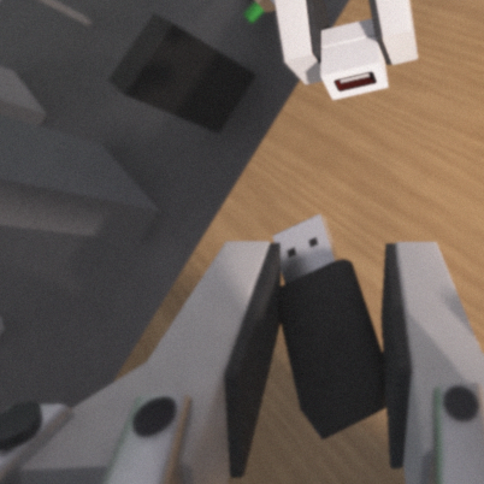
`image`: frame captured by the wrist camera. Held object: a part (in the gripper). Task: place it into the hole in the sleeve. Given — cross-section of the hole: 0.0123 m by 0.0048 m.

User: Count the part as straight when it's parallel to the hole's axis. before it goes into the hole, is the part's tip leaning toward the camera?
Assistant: yes

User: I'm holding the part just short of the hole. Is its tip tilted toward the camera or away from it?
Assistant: Toward the camera.

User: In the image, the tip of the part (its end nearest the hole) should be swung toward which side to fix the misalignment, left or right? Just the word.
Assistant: right

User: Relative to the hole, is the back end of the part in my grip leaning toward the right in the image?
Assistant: Yes

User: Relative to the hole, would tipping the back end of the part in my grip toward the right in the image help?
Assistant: No

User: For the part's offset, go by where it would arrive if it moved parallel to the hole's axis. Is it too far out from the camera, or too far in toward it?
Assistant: Too far in toward the camera, 2.2 mm.

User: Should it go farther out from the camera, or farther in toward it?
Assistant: Farther out from the camera, 2.2 mm.

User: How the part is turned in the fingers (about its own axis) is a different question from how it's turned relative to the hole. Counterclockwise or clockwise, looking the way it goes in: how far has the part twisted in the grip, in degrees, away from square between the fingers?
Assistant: counterclockwise, 17 degrees

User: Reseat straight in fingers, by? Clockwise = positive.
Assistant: +17°

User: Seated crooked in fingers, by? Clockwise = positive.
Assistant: -17°

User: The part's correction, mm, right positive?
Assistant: 15.6 mm

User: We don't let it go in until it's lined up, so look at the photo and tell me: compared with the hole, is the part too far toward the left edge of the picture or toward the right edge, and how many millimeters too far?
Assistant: Toward the left edge, 15.6 mm
